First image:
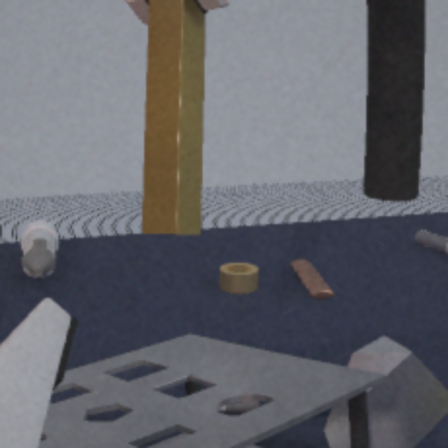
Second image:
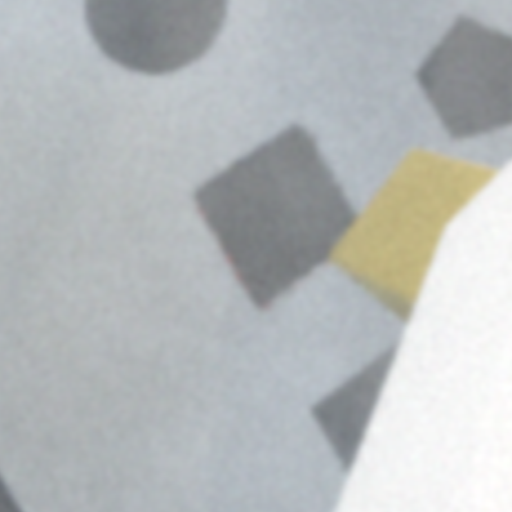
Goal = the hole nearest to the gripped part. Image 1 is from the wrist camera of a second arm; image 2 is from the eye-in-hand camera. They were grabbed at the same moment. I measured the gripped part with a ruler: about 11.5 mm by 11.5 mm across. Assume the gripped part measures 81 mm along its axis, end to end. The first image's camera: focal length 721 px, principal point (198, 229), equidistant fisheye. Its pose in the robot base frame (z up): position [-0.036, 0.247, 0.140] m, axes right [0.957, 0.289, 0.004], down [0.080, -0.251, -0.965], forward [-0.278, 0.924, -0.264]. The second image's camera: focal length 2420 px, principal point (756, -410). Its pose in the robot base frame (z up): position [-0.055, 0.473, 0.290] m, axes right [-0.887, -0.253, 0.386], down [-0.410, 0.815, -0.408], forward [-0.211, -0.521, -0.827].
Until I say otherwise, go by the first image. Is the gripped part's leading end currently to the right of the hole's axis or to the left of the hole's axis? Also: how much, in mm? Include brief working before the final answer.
Tip at (171, 234), hole at (184, 386)
Gap along the axis ≈ 40.7 mm
Pushed straight in, it lands at (189, 381)
Its miss has a component of 5.7 px right
Scale that way ≈ 3.7 px/mm
Offset = 5.7 / 3.7 = 1.5 mm
Answer: right, 1.5 mm
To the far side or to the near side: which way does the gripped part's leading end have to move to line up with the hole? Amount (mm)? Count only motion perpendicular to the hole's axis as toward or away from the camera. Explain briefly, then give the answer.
The first image: tip at (171, 234), hole at (184, 386)
The second image: tip at (422, 243), hole at (283, 214)
Let g be the gap along the axis, d the offset away from the first image's camera, and s the offset to the right in the first image
s ≈ 1.5 mm
In the first image it looks 39.7 mm out along the axis: 0.95 g + 0.32 d = 39.7
In the second image it looks 3.4 mm across the axis (down is positive): 1.0 d - 0.1 s = 3.4
Solving: g = 40.6 mm, d = 3.6 mm
Answer: near side, 3.6 mm
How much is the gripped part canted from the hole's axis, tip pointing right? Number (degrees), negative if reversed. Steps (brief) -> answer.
Tip at (171, 234)
50 mm back along its center line: (176, 47)
If it were straight, that would be at (149, 44)
The difference has a component of 27.4 px right
At about 3.78 px/mm, that's 27.4 / 3.78 = 7.2 mm
Its tail end leans asin(7.2 / 50) = 8° that way, so its tip points left
Answer: -8
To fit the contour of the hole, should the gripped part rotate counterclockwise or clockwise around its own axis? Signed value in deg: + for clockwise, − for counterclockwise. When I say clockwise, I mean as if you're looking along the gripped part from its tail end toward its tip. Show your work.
Across its tip, its midline runs from (153, 233) to (189, 234)
Matched to the hole, that would run from (159, 233) to (184, 234)
So it's rolled about 20° counterclockwise
Answer: 20
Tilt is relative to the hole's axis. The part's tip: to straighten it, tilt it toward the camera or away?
Away, by 7°.
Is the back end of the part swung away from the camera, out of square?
Yes
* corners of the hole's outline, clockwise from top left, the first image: (151, 388), (189, 375), (219, 383), (179, 398)
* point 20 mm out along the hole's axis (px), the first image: (175, 314)
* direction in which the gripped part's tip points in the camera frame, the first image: [-0.02, 1.00, -0.01]
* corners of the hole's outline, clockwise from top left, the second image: (193, 195), (303, 120), (369, 232), (261, 310)
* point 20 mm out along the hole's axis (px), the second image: (354, 208)
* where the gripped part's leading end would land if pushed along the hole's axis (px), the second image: (266, 251)
